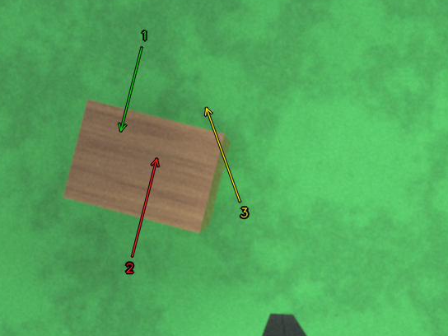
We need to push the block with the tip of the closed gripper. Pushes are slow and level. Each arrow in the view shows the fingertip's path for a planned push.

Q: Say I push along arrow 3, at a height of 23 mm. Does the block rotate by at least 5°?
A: Yes.
